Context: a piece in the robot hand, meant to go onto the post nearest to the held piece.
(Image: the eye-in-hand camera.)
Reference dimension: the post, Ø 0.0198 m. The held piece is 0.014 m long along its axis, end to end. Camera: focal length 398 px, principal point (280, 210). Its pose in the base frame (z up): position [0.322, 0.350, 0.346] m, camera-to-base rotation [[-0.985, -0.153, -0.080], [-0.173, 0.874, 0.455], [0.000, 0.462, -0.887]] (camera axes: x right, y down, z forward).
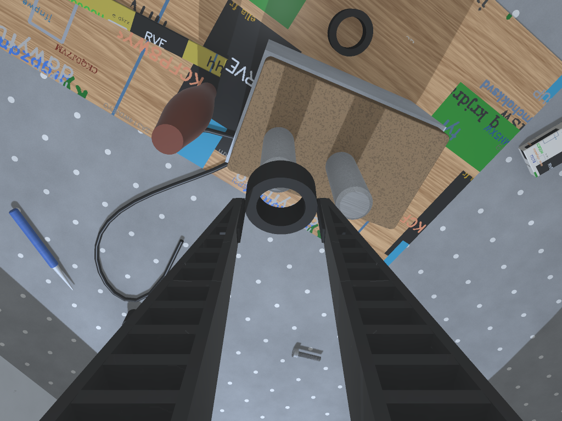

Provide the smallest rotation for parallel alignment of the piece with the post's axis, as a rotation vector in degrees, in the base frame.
[11, 2, 0]
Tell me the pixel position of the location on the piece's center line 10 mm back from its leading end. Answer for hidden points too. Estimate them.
(281, 201)
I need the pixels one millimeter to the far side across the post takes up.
1.8
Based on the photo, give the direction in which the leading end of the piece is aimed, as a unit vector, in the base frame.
[0.03, -0.20, -0.98]
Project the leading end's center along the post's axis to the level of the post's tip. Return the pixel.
(281, 180)
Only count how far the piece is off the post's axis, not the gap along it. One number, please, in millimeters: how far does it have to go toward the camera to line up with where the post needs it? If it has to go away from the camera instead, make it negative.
+1.9 mm
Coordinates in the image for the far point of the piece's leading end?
(280, 215)
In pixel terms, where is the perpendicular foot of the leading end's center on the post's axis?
(278, 185)
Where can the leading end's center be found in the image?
(281, 189)
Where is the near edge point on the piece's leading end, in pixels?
(281, 160)
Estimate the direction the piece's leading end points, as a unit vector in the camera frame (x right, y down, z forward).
[0.00, -0.63, 0.78]
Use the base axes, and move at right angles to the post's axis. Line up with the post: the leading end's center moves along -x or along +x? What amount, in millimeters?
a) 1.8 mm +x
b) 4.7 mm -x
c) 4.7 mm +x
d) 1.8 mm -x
a
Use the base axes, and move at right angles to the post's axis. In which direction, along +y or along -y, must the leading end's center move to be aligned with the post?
-y
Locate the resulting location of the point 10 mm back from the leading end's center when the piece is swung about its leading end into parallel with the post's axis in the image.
(281, 198)
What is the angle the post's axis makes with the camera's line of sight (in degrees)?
22.7
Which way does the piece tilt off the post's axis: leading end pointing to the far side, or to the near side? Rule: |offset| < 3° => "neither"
Near side
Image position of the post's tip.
(278, 176)
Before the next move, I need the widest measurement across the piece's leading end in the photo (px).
69
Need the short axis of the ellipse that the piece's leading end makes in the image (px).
55
